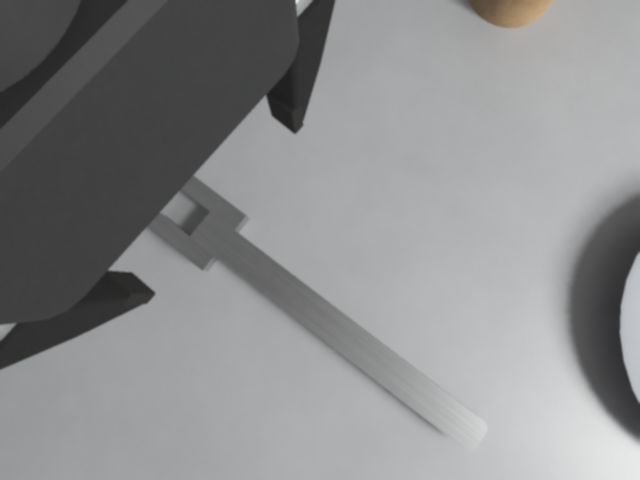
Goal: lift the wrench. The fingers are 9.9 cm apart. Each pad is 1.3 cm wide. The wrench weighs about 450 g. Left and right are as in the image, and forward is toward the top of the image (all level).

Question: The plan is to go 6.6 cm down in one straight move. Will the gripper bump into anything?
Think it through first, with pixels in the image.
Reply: Path of the gripper's tip: (215, 201) to (244, 225)
Height above the table: 6.0 cm to -0.6 cm
After 6.0 cm, a finger hits the table at (175, 283).
Answer: Yes
